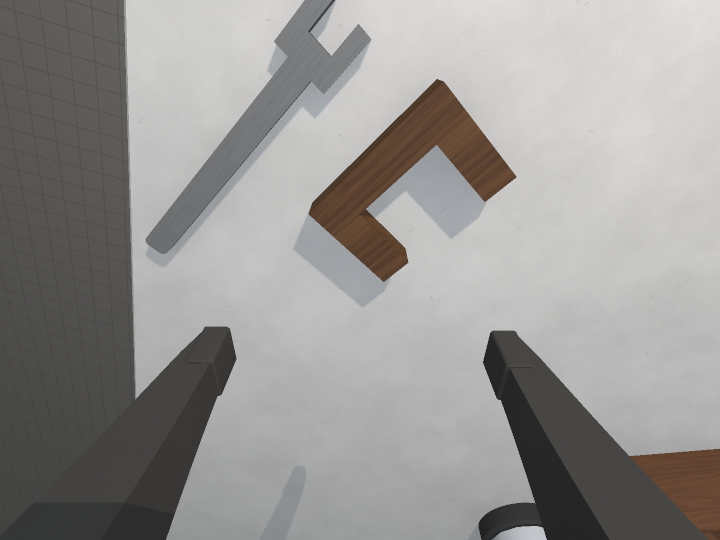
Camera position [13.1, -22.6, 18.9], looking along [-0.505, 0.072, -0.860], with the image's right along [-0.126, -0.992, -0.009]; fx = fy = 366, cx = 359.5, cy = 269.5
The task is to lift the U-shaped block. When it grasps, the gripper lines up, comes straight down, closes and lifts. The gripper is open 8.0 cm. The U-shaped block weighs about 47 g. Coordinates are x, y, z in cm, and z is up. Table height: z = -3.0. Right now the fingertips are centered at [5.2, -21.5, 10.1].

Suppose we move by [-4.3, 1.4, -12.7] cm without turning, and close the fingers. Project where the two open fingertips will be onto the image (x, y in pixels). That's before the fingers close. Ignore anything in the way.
[290, 264] and [408, 266]

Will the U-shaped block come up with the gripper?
No

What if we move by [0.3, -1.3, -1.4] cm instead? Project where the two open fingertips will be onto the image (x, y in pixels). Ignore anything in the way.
[279, 304] and [513, 308]

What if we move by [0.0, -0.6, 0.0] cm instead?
[251, 341] and [504, 345]

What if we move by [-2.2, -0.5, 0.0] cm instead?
[267, 390] and [498, 394]

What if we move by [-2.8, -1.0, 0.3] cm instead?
[283, 408] and [513, 411]
